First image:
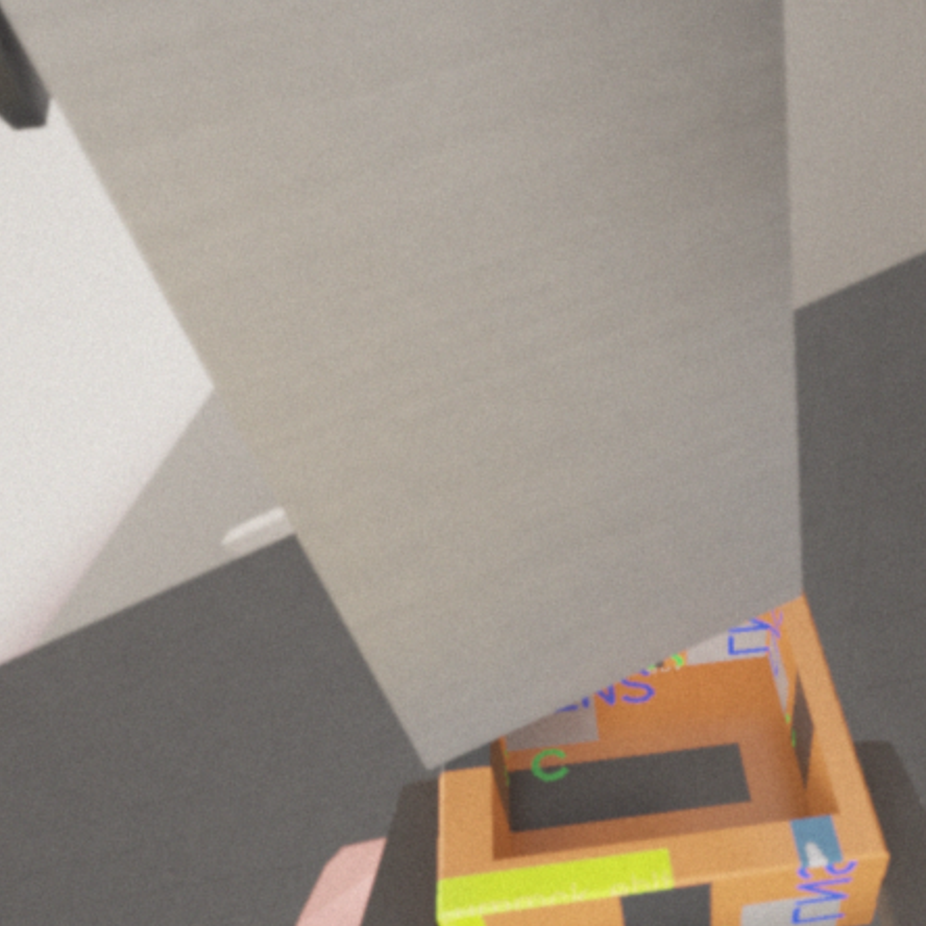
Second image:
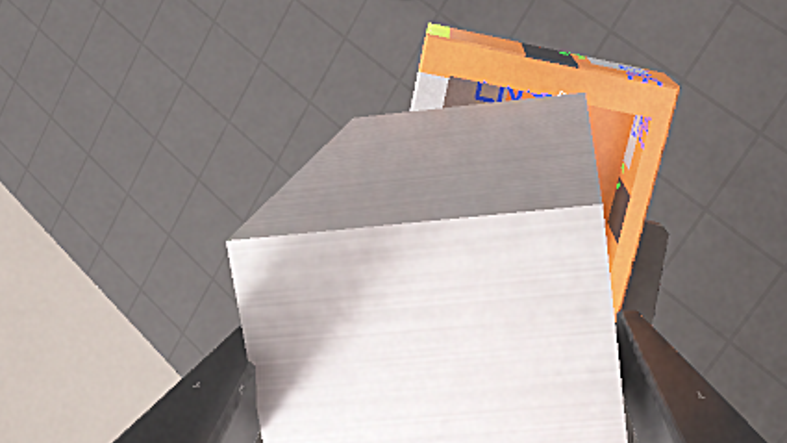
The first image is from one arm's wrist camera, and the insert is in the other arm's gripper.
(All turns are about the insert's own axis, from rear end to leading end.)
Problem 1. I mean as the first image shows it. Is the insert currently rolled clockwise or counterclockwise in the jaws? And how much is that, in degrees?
Counterclockwise, 9°

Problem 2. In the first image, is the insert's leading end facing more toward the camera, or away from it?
Away
